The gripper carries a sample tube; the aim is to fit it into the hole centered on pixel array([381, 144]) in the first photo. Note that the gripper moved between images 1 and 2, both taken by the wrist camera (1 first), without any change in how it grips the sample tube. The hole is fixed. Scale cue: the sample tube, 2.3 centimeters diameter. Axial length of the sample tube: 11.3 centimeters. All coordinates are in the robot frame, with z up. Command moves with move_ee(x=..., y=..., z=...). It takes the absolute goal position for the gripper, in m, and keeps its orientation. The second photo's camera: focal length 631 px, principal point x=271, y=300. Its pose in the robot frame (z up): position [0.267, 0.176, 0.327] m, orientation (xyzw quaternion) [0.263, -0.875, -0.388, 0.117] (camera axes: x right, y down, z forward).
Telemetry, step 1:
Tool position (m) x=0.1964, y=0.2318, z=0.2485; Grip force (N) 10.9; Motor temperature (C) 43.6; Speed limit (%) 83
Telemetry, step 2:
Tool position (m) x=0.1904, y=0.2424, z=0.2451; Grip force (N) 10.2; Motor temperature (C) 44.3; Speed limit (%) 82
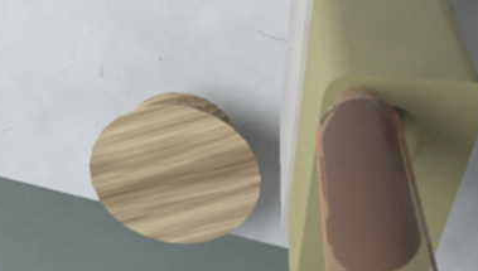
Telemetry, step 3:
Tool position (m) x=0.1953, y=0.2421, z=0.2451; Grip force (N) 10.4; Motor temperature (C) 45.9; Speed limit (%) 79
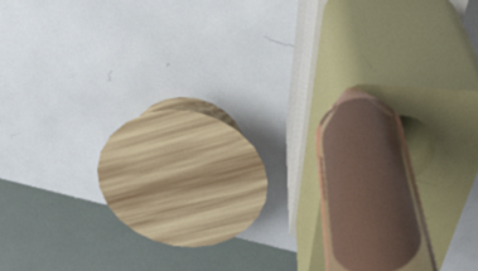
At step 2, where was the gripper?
x=0.1904, y=0.2424, z=0.2451
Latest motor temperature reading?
45.9 C
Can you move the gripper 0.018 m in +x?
move_ee(x=0.2133, y=0.2421, z=0.2451)
